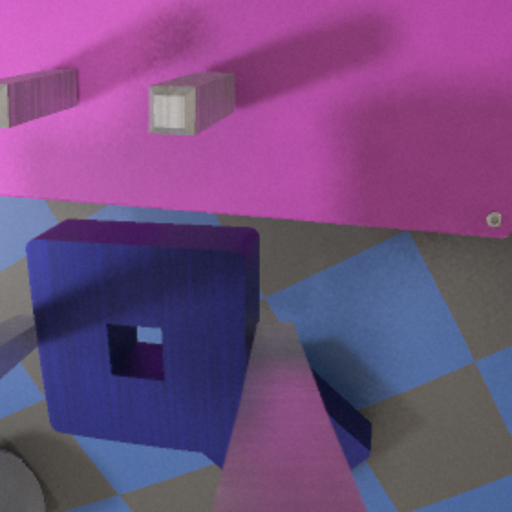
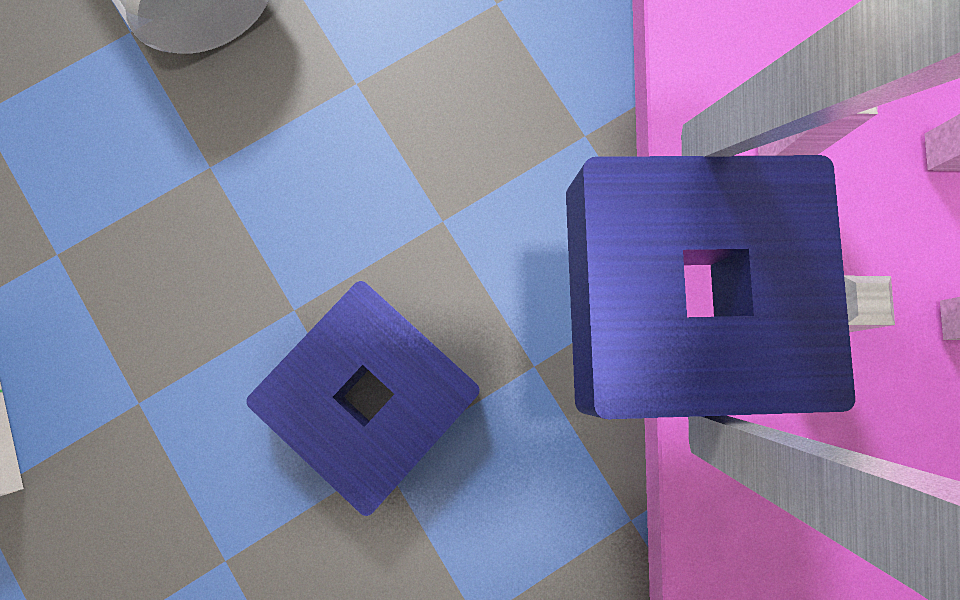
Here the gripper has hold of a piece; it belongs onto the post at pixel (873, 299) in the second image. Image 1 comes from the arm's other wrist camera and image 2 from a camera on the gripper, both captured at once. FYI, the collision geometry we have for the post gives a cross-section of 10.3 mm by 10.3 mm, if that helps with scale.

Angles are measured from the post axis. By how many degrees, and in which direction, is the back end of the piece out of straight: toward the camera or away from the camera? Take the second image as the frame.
2.1°, away from the camera
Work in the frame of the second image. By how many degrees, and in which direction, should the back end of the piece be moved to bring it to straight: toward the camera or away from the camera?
2.1°, toward the camera
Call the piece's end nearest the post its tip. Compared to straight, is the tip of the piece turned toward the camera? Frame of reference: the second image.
Yes
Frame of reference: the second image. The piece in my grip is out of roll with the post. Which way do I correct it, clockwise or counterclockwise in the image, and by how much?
Clockwise, by 1.9°.
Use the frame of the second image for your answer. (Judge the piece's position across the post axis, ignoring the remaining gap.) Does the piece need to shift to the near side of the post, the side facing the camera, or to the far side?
far
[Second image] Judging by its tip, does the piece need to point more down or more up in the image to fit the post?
down
